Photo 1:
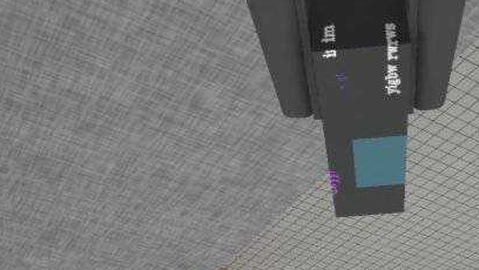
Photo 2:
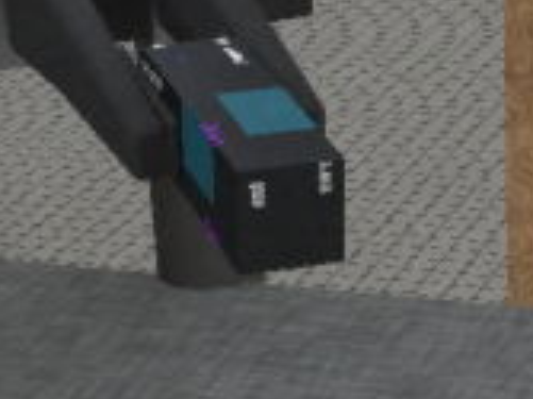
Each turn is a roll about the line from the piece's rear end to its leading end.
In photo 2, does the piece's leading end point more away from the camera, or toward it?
toward

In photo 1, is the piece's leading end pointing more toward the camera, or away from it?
away
